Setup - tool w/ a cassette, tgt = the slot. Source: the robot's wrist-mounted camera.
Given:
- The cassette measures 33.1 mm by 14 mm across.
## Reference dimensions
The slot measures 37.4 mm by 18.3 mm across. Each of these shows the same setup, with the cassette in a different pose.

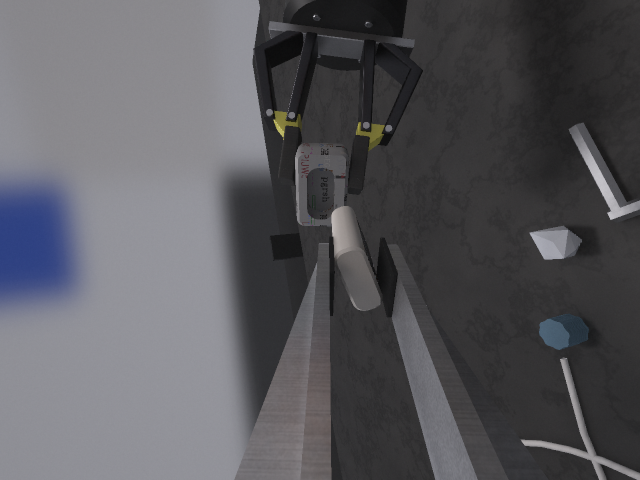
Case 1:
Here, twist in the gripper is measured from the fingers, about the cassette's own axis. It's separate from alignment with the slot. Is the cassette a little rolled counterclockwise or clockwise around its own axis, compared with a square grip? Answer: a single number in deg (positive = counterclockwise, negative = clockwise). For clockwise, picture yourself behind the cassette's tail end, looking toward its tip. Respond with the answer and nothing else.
24
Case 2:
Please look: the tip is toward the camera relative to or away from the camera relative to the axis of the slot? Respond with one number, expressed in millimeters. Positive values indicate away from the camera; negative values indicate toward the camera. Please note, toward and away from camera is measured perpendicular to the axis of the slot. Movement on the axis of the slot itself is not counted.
11
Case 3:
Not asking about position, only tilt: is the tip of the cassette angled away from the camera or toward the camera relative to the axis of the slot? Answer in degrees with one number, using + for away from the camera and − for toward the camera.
8
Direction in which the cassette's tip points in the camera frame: [0.01, -0.40, 0.92]

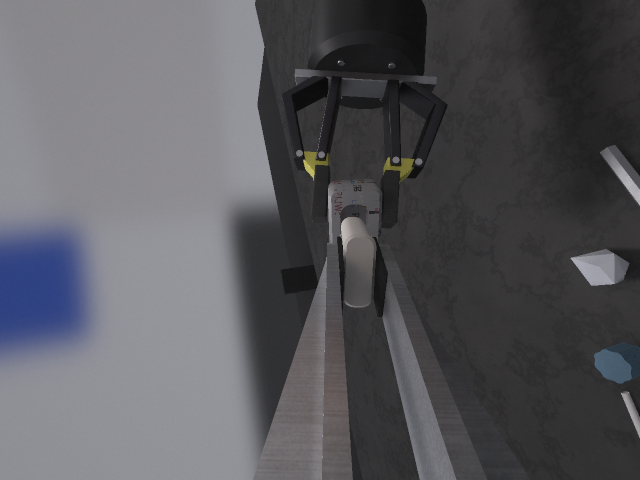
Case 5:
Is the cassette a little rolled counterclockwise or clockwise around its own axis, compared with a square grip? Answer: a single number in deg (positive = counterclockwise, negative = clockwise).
0
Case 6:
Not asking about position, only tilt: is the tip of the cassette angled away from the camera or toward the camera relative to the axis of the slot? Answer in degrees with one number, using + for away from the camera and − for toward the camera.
15
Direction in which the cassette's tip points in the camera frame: [0.05, -0.20, 0.98]

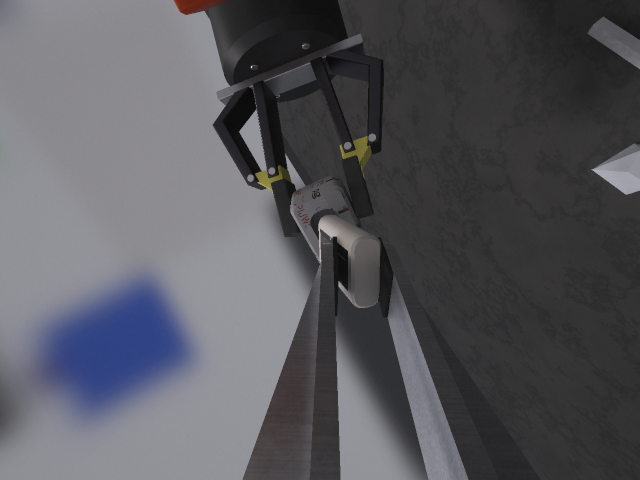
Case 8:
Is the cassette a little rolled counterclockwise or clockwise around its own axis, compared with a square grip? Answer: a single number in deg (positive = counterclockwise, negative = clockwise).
3
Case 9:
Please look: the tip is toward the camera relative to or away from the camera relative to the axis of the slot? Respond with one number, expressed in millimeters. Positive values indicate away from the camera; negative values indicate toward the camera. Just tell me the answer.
1
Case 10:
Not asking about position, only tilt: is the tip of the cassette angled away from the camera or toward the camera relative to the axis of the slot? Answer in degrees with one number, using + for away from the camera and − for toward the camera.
16
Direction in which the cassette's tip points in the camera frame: [-0.24, -0.23, 0.94]

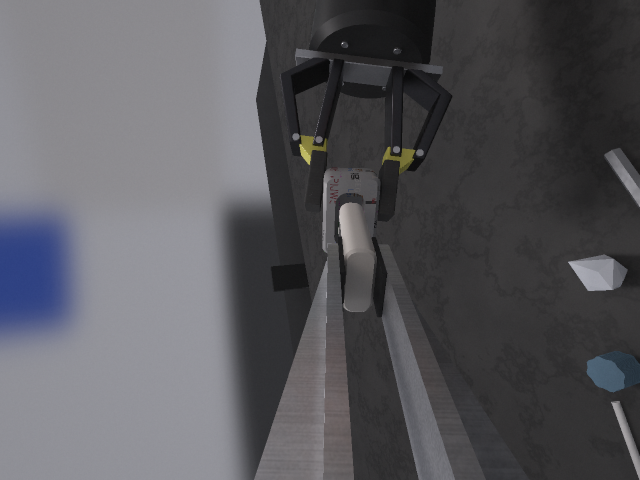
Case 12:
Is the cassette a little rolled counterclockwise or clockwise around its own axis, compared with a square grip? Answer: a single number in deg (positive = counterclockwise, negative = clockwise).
0
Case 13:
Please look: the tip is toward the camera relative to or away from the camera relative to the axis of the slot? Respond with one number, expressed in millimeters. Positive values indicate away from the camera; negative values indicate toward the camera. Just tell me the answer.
0
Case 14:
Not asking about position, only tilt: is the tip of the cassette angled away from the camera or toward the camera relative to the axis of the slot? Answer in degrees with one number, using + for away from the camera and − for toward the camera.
0
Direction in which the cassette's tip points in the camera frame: [0.02, -0.44, 0.90]
